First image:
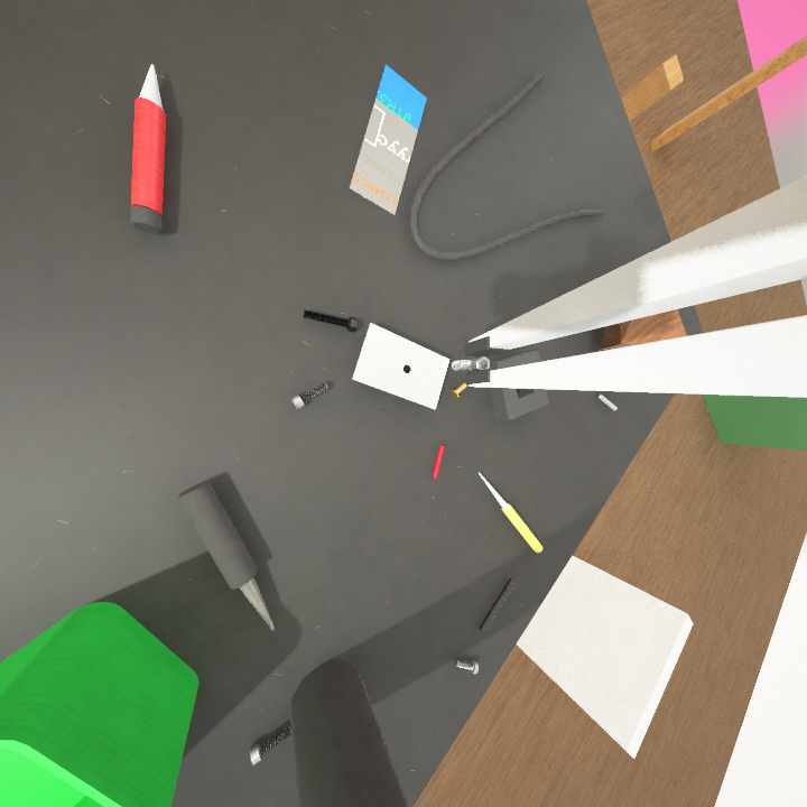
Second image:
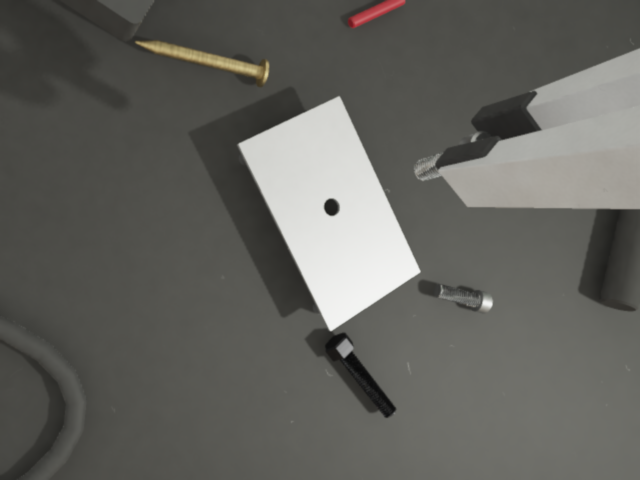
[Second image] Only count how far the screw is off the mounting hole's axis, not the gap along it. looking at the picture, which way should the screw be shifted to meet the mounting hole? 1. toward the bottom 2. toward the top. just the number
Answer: 1
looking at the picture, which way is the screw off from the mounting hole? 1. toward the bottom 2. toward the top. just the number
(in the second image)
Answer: 2
